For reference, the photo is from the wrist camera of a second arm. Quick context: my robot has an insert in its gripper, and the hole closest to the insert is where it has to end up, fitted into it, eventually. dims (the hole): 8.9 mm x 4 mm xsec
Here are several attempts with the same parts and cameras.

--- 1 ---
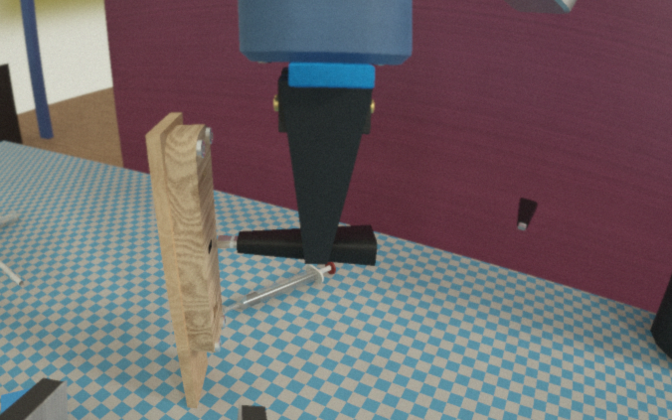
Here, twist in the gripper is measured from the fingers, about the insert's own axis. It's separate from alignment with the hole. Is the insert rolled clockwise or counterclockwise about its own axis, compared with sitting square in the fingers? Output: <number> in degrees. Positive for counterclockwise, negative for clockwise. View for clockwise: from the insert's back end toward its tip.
0
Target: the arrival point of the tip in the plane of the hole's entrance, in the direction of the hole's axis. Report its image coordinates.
x=211, y=241
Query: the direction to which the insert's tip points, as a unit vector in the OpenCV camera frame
[-0.99, -0.02, 0.13]

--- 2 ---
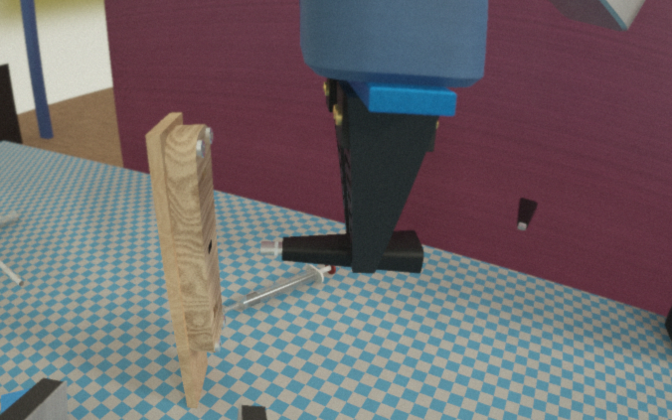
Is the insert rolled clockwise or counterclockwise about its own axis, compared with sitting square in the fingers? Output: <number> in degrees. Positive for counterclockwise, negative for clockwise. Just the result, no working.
0
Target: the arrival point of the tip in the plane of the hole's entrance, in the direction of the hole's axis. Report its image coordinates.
x=210, y=246
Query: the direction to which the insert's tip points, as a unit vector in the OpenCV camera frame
[-0.99, -0.02, 0.13]

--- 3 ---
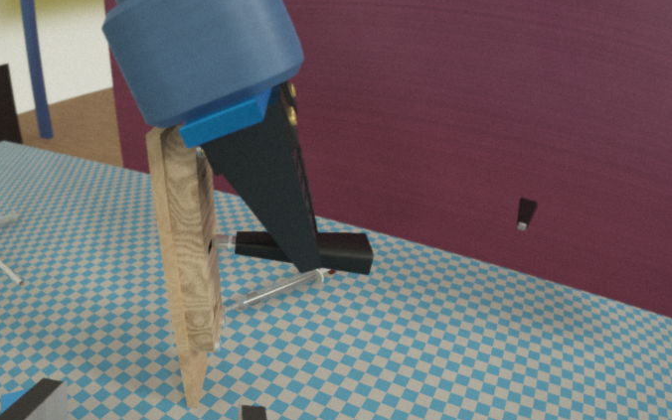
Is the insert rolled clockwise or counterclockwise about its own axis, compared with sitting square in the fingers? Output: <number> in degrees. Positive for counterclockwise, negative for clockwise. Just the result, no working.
0
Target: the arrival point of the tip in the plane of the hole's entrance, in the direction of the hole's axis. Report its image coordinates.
x=211, y=240
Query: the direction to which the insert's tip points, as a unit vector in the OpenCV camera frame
[-1.00, -0.09, 0.02]

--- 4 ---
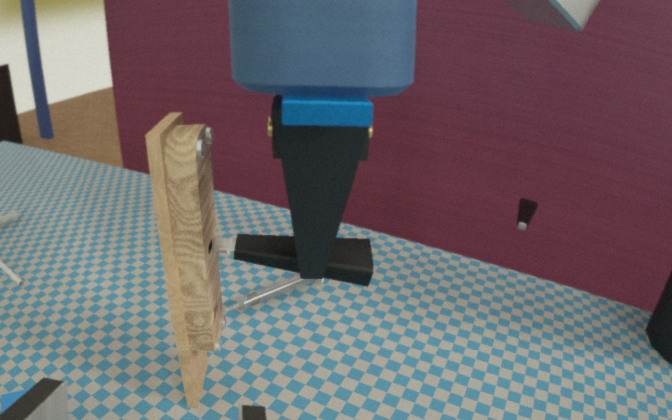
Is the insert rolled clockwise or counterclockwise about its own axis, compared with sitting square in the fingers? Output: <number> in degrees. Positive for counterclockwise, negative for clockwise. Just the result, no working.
+12
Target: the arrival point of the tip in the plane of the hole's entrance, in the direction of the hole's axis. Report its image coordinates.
x=210, y=244
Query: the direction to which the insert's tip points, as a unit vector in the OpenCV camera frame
[-0.99, -0.12, 0.08]

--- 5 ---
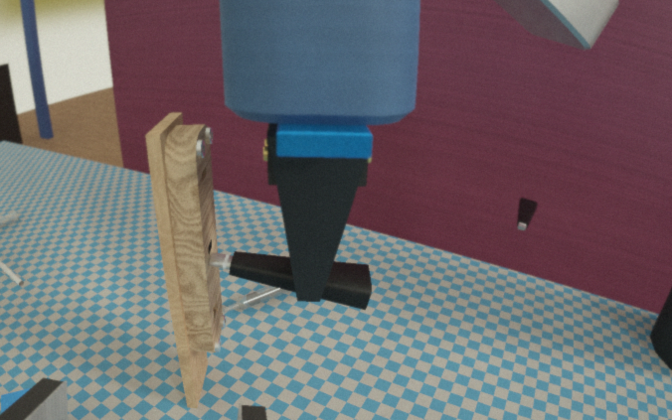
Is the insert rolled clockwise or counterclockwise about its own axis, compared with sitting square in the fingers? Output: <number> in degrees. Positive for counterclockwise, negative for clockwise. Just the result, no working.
0
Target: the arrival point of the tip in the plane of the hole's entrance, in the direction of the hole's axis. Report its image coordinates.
x=208, y=258
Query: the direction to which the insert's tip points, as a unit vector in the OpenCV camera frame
[-0.98, -0.17, 0.09]

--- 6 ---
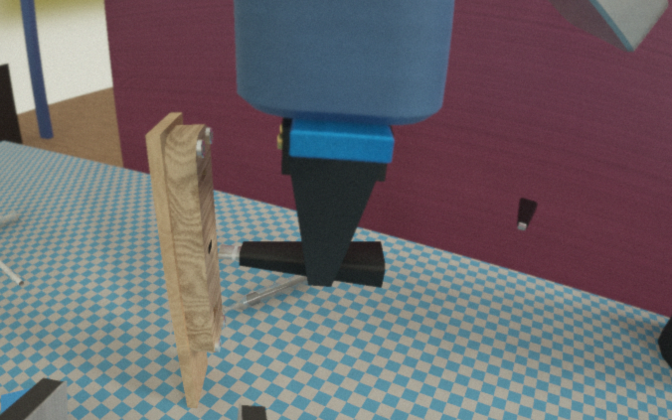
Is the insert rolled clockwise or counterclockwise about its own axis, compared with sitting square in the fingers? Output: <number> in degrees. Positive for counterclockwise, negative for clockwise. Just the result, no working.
-5
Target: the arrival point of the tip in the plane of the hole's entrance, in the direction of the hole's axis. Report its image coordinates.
x=208, y=251
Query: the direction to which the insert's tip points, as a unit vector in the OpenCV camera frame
[-0.98, -0.07, 0.16]

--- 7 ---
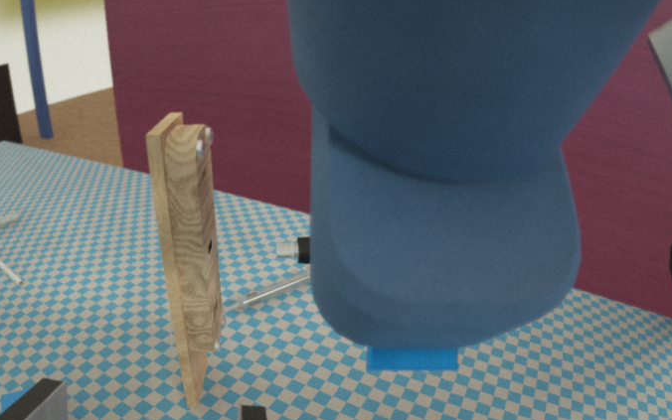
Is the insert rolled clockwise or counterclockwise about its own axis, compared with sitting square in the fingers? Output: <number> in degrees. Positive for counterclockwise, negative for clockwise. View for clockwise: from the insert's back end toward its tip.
-28
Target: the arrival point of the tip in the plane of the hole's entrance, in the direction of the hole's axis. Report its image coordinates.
x=210, y=248
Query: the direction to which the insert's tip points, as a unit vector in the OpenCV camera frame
[-1.00, -0.01, 0.05]

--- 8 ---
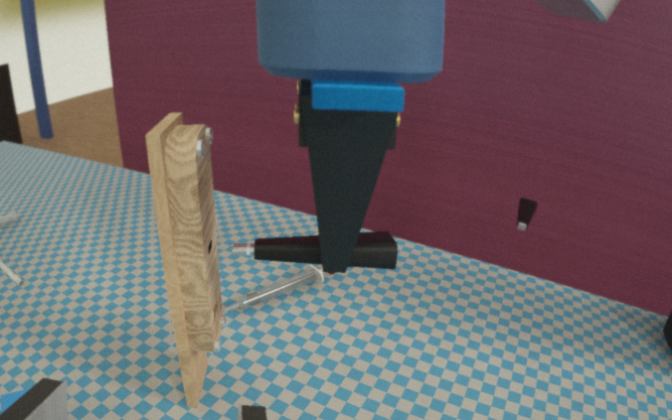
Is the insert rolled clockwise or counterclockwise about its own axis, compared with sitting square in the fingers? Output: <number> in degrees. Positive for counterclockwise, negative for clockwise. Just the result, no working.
-12
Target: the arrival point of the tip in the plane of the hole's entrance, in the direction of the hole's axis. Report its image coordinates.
x=209, y=248
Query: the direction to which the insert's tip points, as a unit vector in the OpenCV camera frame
[-1.00, -0.01, 0.09]
